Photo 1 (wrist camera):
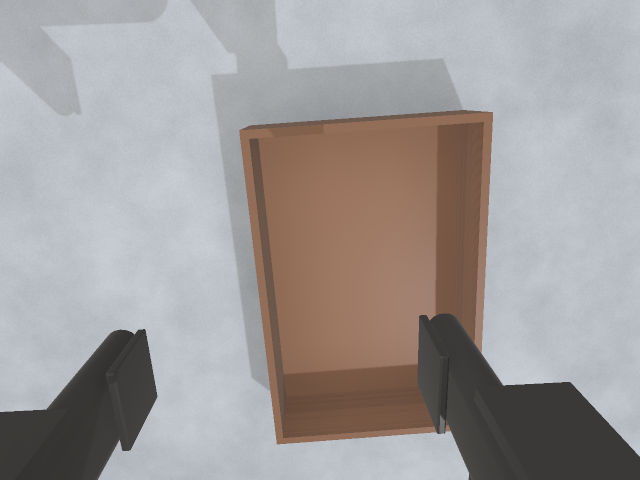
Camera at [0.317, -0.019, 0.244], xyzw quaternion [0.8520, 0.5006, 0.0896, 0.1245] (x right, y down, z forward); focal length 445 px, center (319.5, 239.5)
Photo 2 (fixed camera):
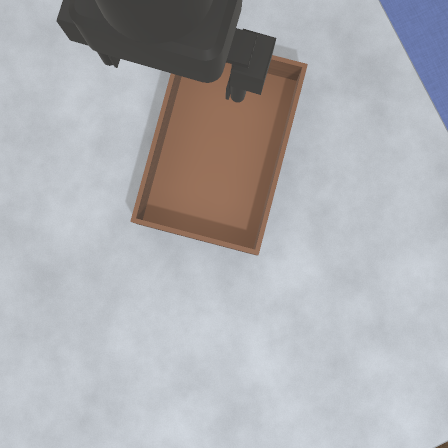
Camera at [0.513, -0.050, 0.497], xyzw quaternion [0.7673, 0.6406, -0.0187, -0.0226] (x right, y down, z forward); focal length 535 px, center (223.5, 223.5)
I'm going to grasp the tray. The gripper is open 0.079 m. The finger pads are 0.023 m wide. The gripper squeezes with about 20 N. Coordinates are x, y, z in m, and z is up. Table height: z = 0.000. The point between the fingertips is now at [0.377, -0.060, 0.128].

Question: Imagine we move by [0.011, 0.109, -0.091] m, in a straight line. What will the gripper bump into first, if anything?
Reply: Nothing

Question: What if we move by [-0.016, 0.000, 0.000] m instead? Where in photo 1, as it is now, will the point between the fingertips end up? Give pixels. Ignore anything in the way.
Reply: [256, 312]

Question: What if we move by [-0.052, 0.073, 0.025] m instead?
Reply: [471, 54]

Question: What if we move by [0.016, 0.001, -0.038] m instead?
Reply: [313, 331]
